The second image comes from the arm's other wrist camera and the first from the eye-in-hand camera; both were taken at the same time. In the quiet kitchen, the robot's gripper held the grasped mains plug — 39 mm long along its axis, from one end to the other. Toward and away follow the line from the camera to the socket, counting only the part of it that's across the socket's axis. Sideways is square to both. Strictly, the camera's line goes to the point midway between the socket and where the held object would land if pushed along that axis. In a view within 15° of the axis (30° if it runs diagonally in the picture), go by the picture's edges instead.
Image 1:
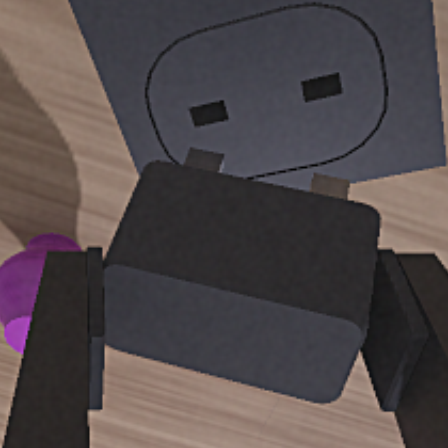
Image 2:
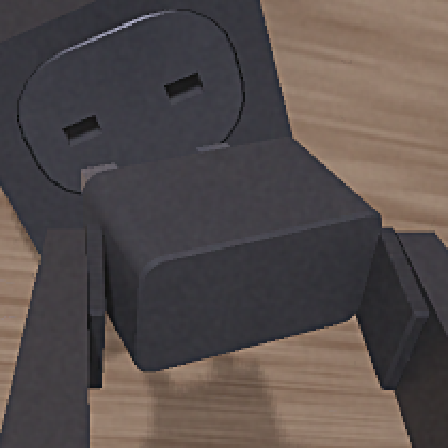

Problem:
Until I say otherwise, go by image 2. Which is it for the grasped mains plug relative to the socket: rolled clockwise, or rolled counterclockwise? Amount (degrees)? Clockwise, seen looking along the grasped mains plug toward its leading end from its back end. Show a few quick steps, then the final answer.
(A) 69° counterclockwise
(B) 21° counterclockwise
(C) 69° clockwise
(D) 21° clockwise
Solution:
Across its leading end, its midline runs from (79, 177) to (224, 150)
Matched to the socket, that would run from (85, 201) to (222, 126)
So it's rolled about 21° clockwise
Answer: D
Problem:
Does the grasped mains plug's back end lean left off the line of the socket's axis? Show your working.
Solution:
Leading end at (153, 163)
30 mm back along its center line: (231, 259)
If it were straight, that would be at (196, 272)
The difference has a component of 37.4 px right
At about 6.61 px/mm, that's 37.4 / 6.61 = 5.7 mm
Its back end leans asin(5.7 / 30) = 11° that way, so its leading end points left
Answer: no
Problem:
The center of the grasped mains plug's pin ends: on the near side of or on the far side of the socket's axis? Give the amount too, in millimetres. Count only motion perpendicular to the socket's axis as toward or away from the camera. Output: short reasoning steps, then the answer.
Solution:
Image 2: leading end at (153, 163), socket at (133, 110)
Image 1: leading end at (267, 170), socket at (263, 101)
Let g be the gap along the axis, d the offset away from image 2's camera, and s the offset to the right in image 2
s ≈ -0.1 mm
In image 2 it looks 10.3 mm out along the axis: 0.54 g + 0.84 d = 10.3
In image 1 it looks 12.1 mm out along the axis: 0.54 g - 0.83 d + 0.15 s = 12.1
Solving: g = 20.8 mm, d = -1.1 mm
Answer: near side, 1.1 mm
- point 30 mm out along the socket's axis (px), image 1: (266, 198)
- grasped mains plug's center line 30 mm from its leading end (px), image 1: (233, 291)
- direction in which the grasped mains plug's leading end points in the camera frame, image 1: [0.32, -0.71, 0.63]
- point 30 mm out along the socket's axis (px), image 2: (167, 197)
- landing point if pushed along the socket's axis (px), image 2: (131, 106)
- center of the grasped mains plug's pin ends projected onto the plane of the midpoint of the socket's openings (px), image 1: (265, 105)
